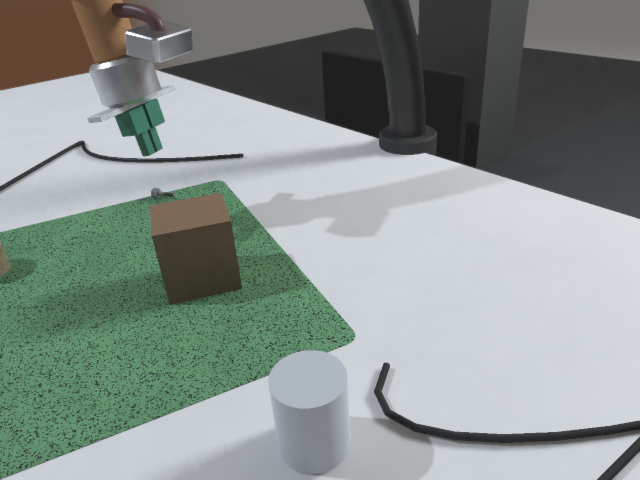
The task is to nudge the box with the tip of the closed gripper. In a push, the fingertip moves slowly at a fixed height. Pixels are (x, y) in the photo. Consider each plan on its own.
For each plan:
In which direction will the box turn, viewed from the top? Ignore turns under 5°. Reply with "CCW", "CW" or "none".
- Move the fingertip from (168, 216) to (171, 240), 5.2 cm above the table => CCW
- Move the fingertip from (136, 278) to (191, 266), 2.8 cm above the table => CCW
